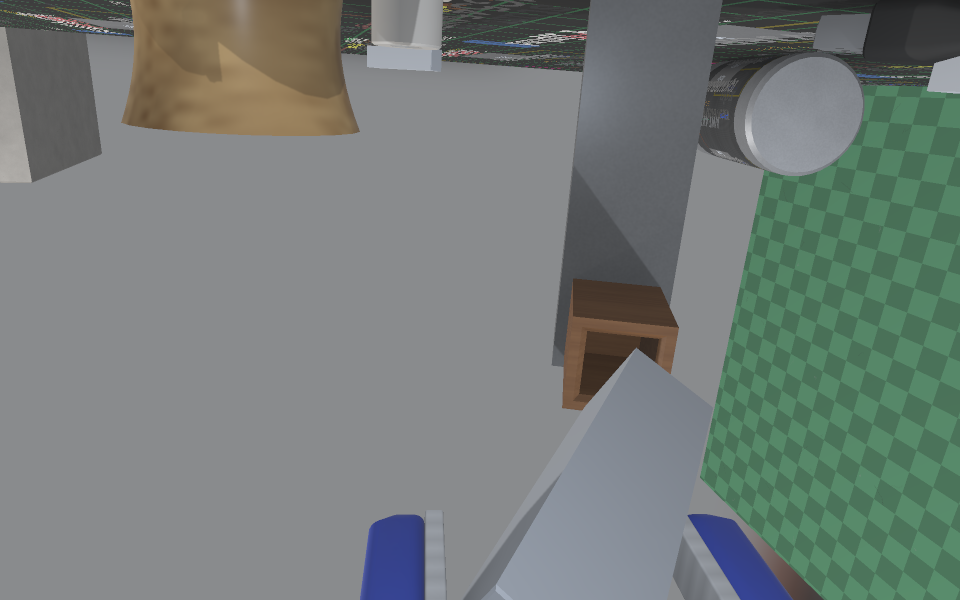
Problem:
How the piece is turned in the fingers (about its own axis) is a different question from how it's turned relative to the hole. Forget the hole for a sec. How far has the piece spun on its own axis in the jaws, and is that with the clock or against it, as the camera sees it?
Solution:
28 degrees with the clock
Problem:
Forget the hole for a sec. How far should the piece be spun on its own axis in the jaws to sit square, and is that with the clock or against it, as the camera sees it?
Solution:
28 degrees against the clock
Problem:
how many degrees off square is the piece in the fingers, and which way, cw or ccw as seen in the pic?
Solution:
28° cw
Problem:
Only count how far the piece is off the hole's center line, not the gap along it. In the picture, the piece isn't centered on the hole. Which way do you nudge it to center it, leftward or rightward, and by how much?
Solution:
Leftward, 4 mm
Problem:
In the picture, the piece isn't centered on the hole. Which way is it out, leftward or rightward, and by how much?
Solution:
Rightward, 4 mm
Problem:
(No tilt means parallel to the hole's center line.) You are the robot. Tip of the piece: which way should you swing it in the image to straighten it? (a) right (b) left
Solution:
b
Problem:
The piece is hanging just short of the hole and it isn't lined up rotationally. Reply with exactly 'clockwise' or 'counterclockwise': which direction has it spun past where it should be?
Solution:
clockwise
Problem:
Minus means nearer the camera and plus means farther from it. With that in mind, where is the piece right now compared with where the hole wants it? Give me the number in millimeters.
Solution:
-8 mm
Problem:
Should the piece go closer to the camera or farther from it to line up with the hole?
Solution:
Farther
